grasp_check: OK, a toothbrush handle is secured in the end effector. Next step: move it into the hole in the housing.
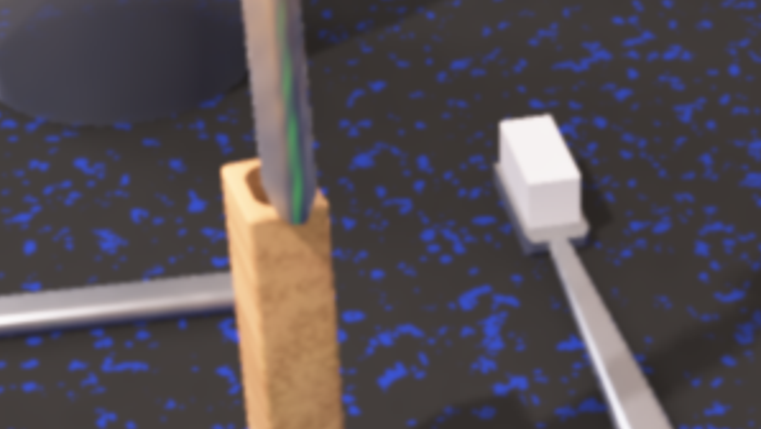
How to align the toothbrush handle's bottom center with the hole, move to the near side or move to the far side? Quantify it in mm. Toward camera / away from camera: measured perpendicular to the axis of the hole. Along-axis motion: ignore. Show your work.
Bottom at (292, 215), hole at (273, 184)
Gap along the axis ≈ 0.3 mm
Pushed straight in, it lands at (292, 217)
Its miss has a component of 34.7 px to the near side
Scale that way ≈ 4.36 px/mm
Offset = 34.7 / 4.36 = 8.0 mm
Answer: Far side, 8.0 mm
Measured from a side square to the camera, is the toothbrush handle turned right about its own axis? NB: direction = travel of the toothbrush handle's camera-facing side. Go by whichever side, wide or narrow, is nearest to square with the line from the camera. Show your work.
Across its bottom, its midline runs from (283, 219) to (300, 211)
Square to the camera, that would run from (281, 216) to (302, 214)
So it's rolled about 33° right
Answer: Yes
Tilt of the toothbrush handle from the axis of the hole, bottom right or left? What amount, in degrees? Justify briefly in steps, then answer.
Bottom at (292, 215)
20 mm back along its center line: (277, 70)
If it were straight, that would be at (279, 69)
The difference has a component of 2.2 px left
At about 8.78 px/mm, that's 2.2 / 8.78 = 0.3 mm
Its upper end leans asin(0.3 / 20) = 1° that way, so its bottom points right
Answer: Right, 1°
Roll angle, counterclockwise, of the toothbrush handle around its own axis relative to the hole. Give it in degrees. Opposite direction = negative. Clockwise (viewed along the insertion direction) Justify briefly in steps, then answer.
Across its bottom, its midline runs from (283, 219) to (300, 211)
Matched to the hole, that would run from (281, 217) to (302, 213)
So it's rolled about 20° counterclockwise
Answer: 20
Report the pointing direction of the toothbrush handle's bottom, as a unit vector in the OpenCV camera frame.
[0.00, 0.84, 0.54]
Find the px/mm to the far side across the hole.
4.3
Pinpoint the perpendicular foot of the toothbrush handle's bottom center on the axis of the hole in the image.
(273, 182)
